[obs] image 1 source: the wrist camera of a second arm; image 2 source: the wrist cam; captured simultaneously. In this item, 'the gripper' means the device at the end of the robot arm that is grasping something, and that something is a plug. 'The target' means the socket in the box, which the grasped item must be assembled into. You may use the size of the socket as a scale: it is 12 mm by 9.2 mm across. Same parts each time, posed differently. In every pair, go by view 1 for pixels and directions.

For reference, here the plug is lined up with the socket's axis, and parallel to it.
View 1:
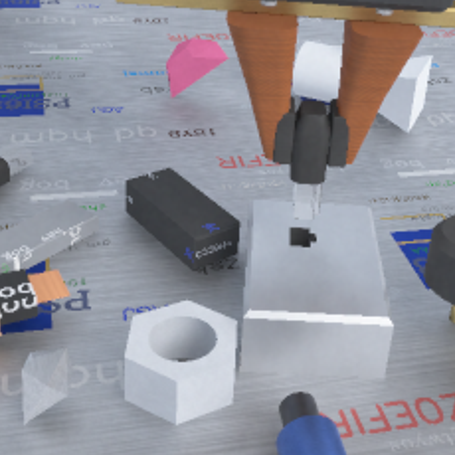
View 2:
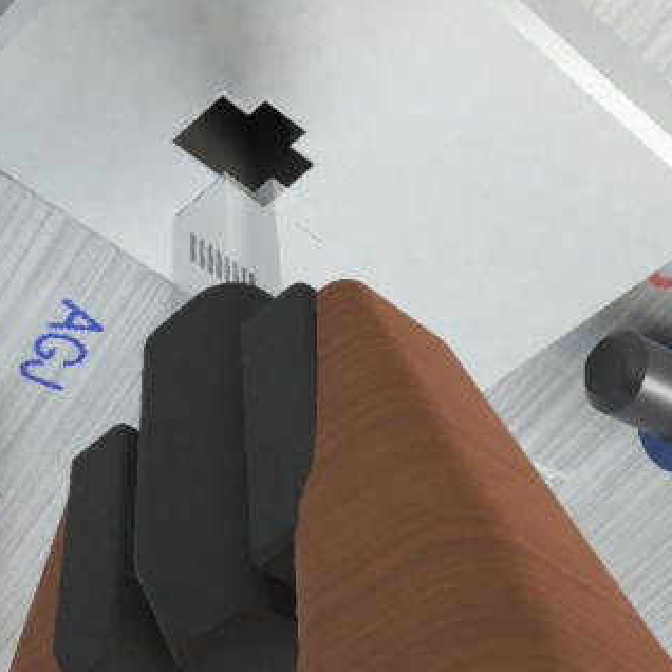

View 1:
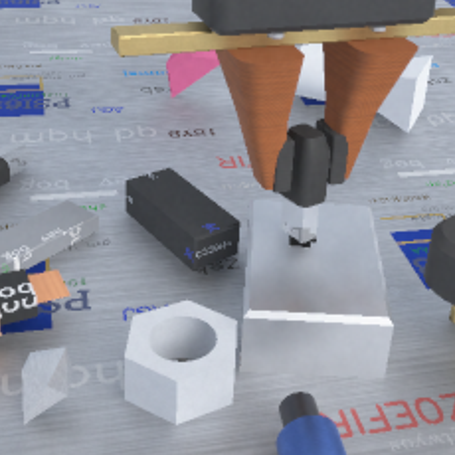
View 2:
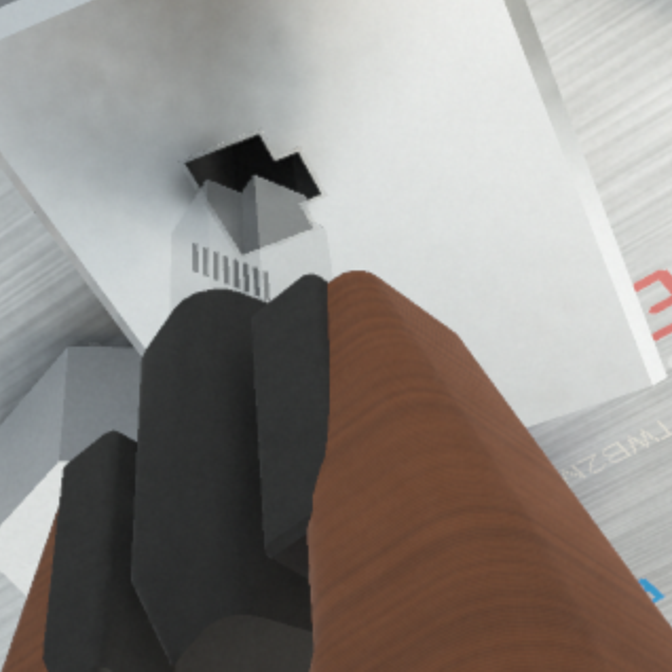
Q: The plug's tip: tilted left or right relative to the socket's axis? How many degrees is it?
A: 0.8° right
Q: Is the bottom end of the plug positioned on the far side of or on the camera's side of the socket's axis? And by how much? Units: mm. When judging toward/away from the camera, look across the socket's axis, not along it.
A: 1 mm to the camera's side
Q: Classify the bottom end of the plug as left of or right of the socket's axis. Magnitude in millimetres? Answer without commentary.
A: 1 mm left
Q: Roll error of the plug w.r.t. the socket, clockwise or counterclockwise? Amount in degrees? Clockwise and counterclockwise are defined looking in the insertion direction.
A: 36.9° counterclockwise
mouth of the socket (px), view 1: (299, 237)
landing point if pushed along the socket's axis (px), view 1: (297, 239)

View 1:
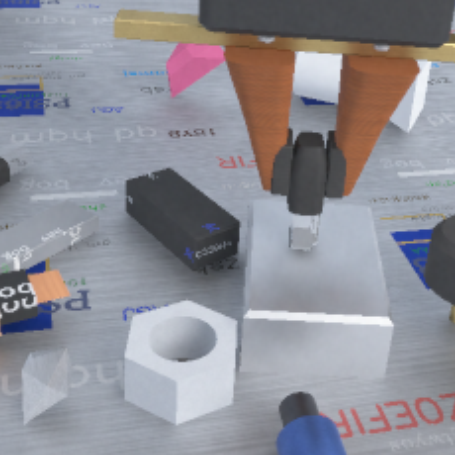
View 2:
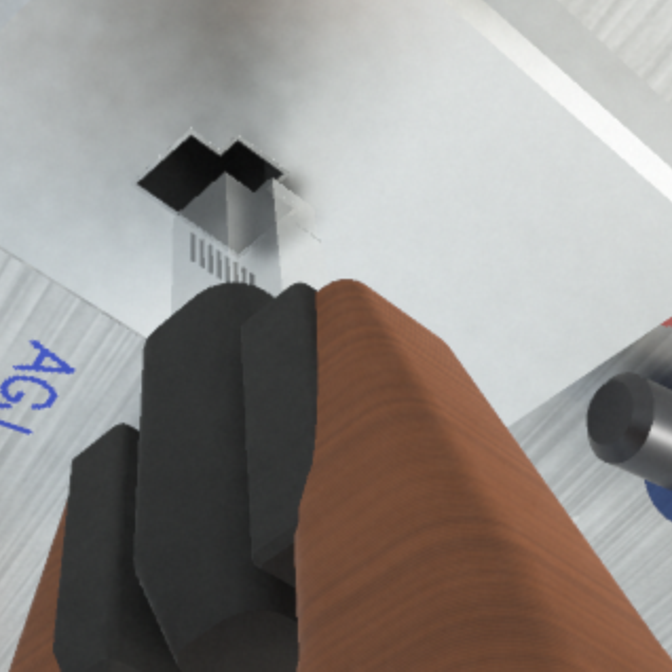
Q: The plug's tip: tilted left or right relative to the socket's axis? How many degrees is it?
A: 0.0°
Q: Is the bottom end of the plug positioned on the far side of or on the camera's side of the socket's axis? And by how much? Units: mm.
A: 4 mm to the camera's side
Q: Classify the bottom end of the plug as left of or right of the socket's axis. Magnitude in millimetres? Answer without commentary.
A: 0 mm
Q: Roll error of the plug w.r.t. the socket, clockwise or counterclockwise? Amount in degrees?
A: 0.0°
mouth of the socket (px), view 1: (299, 237)
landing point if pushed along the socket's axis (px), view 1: (300, 243)

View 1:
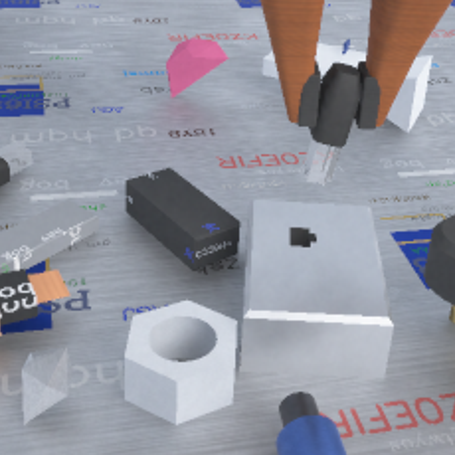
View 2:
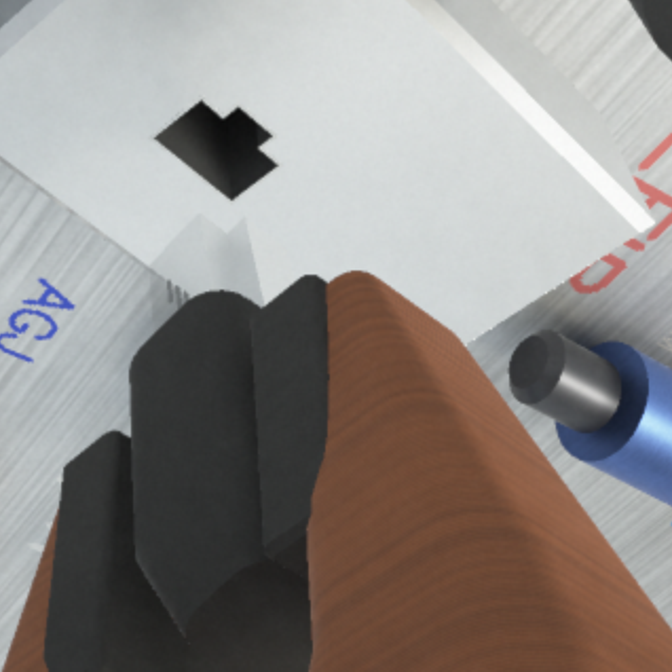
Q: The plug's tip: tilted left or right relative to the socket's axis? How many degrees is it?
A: 9.9° left
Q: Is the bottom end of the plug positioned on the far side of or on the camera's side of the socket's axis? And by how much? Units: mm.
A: 3 mm to the far side
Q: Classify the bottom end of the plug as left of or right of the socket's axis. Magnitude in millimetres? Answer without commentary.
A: 3 mm right
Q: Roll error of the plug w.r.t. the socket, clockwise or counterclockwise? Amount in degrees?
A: 3.5° counterclockwise
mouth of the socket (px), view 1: (299, 237)
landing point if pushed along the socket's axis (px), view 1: (307, 233)

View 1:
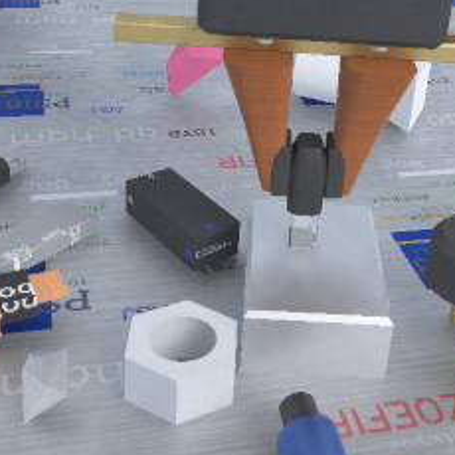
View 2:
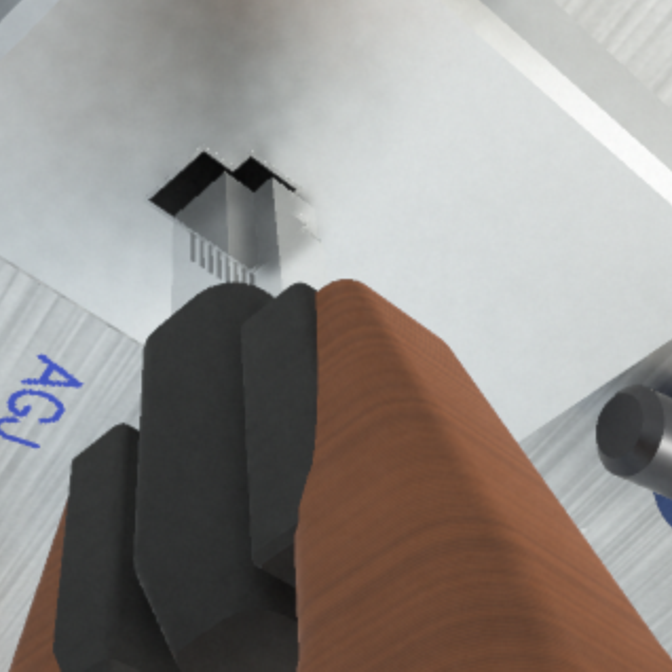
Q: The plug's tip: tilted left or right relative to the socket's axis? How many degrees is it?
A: 0.3° right
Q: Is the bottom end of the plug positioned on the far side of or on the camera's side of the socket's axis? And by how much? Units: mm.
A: 2 mm to the camera's side
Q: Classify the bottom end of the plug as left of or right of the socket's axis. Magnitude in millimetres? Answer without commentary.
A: 0 mm
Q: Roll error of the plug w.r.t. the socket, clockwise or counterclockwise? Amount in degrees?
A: 0.0°
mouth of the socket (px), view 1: (299, 237)
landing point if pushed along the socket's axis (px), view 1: (300, 241)
